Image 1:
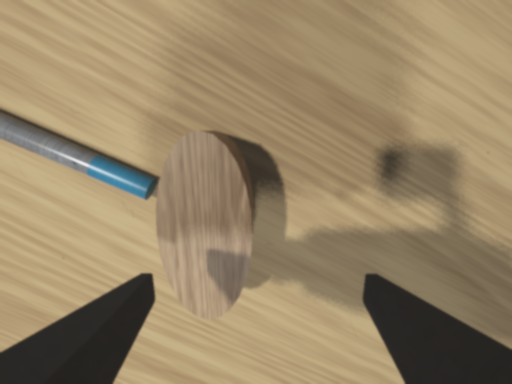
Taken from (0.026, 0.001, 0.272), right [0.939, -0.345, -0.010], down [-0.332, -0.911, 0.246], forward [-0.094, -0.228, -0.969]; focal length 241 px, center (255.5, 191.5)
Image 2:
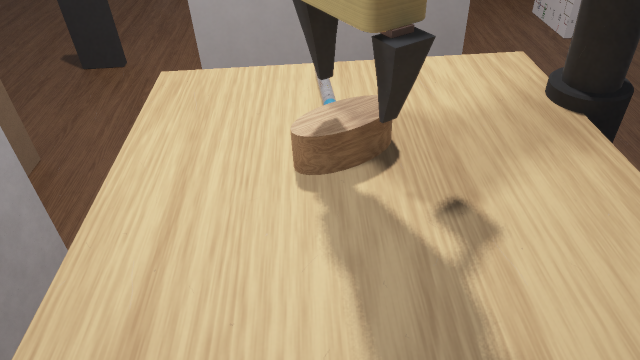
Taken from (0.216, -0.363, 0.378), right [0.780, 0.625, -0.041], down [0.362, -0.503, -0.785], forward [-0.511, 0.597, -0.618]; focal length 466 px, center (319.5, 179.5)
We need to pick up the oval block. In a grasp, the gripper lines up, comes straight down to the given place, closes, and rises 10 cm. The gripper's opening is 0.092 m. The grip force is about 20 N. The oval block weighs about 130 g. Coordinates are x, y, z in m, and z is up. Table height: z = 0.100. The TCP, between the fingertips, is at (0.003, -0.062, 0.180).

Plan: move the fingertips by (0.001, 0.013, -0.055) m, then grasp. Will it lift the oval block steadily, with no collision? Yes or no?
No
